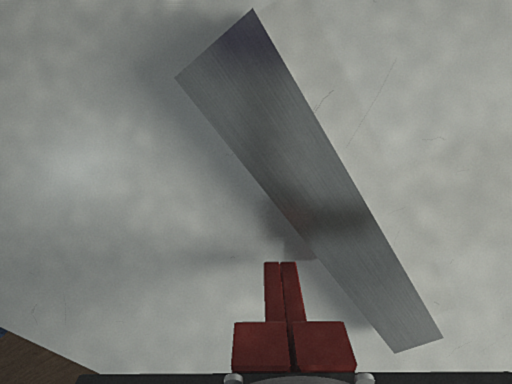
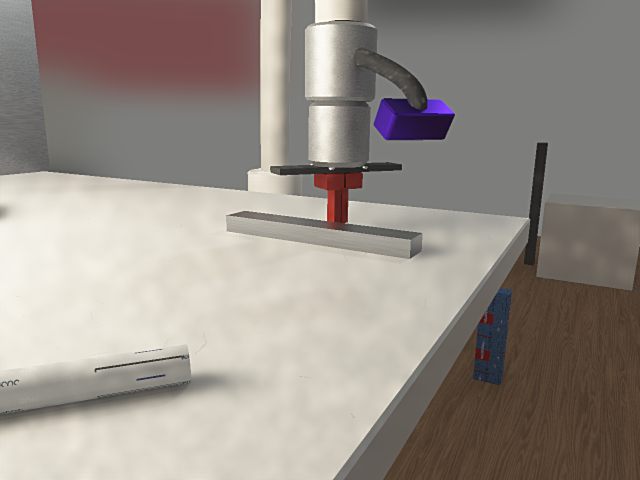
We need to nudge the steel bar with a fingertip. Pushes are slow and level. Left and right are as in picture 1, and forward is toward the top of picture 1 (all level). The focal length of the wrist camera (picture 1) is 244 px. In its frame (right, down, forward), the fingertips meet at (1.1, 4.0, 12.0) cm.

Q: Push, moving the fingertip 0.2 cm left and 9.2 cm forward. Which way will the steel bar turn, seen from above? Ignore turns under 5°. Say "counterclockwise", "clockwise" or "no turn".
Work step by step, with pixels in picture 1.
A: The push goes from (279, 272) to (286, 60).
In picture 1, it goes mostly up.
The center of mass is at (345, 237). Projected to the push's height, it's at (348, 242).
The push's line passes left of the center of mass.
Pushing up, left of the center of mass, turns it clockwise.
Answer: clockwise

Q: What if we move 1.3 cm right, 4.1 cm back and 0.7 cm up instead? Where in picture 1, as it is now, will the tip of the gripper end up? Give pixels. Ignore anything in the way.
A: (301, 335)
